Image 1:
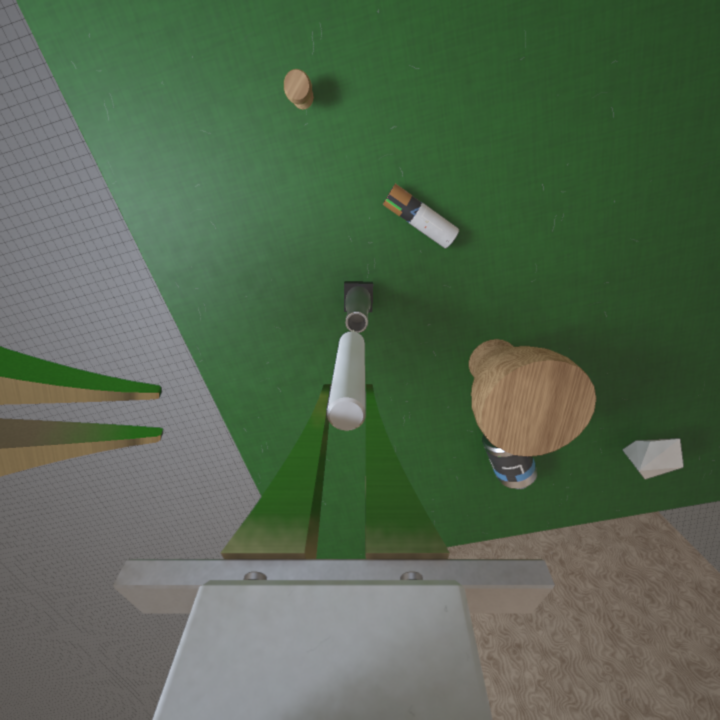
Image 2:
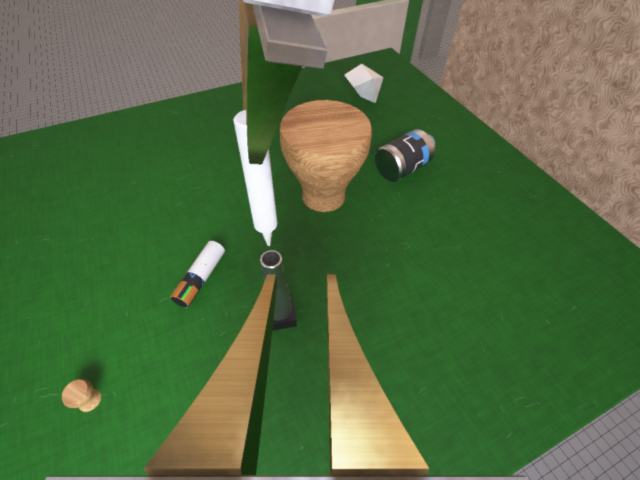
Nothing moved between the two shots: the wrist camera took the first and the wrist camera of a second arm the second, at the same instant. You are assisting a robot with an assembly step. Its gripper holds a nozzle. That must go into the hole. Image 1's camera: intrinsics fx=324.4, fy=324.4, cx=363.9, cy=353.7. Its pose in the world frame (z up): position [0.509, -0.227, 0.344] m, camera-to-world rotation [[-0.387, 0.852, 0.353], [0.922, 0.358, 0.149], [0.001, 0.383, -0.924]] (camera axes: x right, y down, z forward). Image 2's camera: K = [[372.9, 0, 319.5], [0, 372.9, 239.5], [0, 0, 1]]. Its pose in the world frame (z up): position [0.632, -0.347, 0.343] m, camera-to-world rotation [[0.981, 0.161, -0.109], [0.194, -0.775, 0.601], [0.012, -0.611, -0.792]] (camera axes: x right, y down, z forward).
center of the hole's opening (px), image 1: (356, 322)
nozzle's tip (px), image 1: (352, 331)
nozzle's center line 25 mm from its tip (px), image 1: (351, 345)
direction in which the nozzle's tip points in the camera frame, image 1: [-0.01, -0.39, 0.92]
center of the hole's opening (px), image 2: (271, 258)
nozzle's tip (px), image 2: (268, 245)
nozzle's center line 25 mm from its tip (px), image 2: (265, 220)
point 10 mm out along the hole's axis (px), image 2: (269, 250)
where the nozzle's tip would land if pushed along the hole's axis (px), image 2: (271, 260)
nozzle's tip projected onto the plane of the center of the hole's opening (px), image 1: (353, 322)
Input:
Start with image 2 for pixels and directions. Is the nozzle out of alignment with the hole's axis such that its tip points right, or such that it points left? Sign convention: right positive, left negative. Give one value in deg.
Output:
0
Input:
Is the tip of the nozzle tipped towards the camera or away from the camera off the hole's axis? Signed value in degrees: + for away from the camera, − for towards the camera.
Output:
0
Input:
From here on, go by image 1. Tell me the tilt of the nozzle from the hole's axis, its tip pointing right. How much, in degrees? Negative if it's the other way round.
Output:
0
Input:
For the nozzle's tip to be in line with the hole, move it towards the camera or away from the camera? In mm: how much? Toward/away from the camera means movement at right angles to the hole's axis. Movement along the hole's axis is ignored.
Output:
0.3 mm towards
